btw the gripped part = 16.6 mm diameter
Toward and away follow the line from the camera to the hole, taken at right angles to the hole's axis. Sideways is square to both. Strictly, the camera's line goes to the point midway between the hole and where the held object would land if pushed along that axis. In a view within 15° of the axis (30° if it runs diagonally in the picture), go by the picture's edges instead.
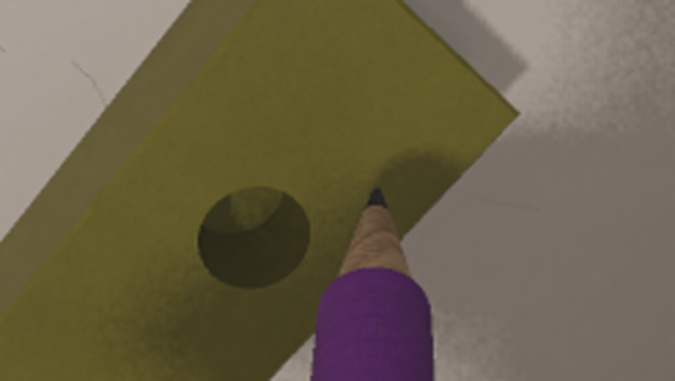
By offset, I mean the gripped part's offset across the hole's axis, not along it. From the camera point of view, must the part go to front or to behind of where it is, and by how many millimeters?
To behind, 1 mm

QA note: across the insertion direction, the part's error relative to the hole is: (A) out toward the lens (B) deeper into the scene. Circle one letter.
A

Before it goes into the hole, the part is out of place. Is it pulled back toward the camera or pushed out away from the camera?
Pulled back

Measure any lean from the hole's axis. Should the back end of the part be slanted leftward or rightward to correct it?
It should be slanted rightward.

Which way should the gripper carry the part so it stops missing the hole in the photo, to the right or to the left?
It should carry it to the left.

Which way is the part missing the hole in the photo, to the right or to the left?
It's missing it to the right.

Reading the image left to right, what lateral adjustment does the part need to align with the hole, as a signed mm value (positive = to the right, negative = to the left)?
-23 mm
